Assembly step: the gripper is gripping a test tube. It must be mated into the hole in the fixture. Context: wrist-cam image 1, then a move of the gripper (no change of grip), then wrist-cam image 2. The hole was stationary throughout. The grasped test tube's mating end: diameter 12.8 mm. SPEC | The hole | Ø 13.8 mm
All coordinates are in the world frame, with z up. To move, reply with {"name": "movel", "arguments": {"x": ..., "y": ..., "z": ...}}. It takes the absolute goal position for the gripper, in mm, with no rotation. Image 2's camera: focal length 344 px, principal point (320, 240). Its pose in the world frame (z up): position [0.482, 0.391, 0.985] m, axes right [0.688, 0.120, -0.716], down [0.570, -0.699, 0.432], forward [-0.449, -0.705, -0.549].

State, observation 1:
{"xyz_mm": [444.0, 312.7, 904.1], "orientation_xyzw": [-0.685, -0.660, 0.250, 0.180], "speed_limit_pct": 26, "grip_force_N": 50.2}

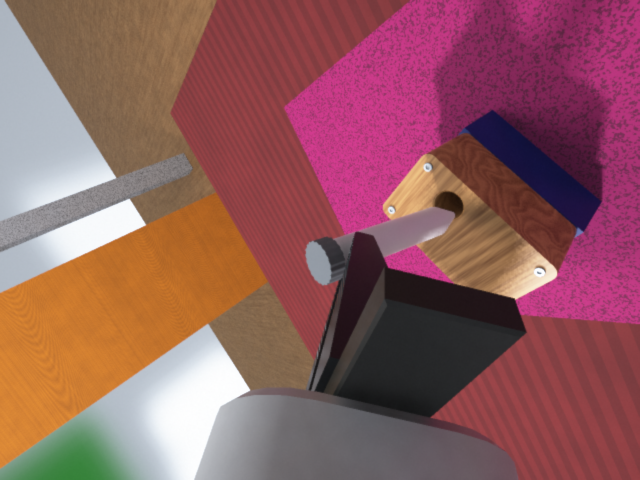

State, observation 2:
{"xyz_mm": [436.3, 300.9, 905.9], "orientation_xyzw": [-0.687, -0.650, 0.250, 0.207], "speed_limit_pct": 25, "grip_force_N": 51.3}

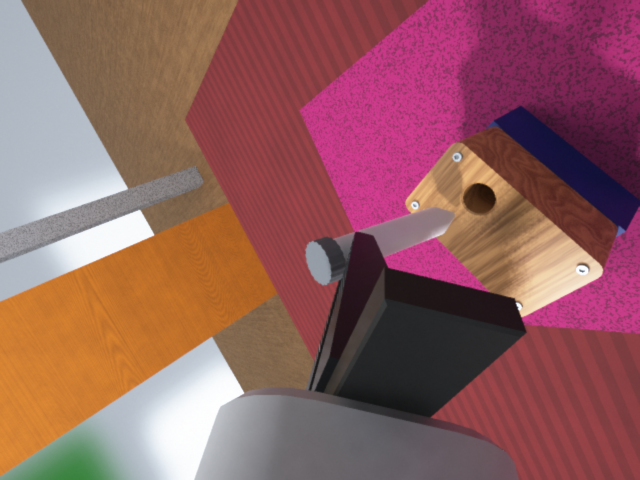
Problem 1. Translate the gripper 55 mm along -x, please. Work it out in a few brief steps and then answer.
Now at [436.3, 300.9, 905.9]
Move by [-55.0, 0.0, 0.0]
x: 436.3 - 55.0 = 381.3
y: 300.9 + 0.0 = 300.9
z: 905.9 + 0.0 = 905.9
=> {"name": "movel", "arguments": {"x": 381.3, "y": 300.9, "z": 905.9}}

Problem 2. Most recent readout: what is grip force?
51.3 N
